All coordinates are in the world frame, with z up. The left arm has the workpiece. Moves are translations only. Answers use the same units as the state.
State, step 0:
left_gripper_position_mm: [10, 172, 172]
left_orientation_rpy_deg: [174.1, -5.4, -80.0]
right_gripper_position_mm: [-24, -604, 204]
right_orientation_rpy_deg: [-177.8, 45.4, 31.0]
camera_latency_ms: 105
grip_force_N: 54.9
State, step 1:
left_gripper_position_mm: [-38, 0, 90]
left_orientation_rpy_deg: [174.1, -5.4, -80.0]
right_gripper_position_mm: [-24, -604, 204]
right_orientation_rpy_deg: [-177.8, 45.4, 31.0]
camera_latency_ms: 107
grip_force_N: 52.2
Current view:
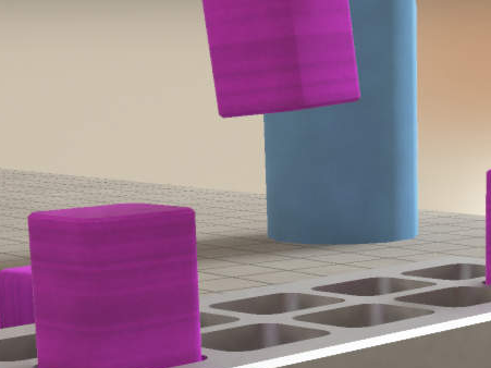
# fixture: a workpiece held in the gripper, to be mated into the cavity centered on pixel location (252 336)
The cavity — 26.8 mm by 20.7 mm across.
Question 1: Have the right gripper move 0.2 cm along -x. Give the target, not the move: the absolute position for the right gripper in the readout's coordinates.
[-26, -604, 204]
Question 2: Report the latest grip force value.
52.2 N
